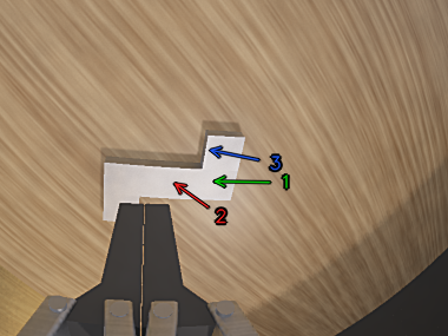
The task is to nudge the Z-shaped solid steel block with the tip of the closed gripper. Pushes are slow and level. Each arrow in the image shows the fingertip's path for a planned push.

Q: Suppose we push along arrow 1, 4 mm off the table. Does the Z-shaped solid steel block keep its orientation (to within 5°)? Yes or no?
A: Yes

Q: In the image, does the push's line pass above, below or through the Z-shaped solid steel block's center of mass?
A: Through it

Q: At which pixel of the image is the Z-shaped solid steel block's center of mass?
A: (170, 179)

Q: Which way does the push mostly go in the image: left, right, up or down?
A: left
